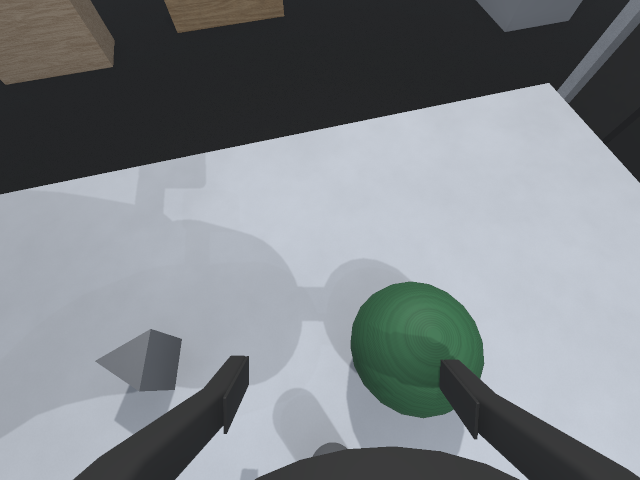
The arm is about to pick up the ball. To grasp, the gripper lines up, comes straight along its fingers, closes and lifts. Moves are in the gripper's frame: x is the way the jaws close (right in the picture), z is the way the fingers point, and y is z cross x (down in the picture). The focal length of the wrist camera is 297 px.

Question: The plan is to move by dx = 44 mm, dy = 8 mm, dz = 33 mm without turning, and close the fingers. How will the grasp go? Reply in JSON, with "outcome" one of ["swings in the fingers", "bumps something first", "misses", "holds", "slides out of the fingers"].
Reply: {"outcome": "holds"}

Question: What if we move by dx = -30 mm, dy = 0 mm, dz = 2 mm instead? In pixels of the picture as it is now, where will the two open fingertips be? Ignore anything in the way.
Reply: (185, 367) and (372, 370)

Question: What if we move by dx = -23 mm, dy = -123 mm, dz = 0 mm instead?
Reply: (192, 85) and (395, 87)
